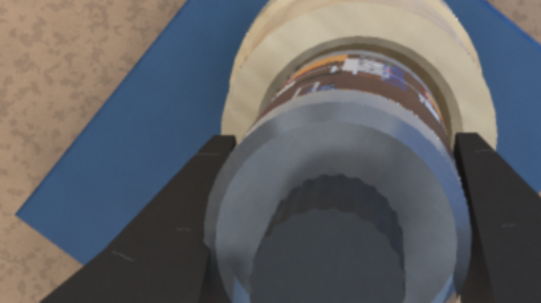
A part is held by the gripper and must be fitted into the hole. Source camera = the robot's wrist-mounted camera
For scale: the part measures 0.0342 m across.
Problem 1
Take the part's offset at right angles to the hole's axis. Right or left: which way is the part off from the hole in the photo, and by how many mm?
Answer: Left, 0.8 mm

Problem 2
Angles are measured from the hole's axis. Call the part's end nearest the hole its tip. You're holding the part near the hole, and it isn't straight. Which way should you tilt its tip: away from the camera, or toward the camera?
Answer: toward

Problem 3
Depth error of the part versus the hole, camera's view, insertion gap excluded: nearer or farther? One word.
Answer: nearer

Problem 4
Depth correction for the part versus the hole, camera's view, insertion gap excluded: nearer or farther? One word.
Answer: farther

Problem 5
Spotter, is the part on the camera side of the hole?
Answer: Yes

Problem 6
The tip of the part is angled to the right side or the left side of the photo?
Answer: It is angled to the right side.

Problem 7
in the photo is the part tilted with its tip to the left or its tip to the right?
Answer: right
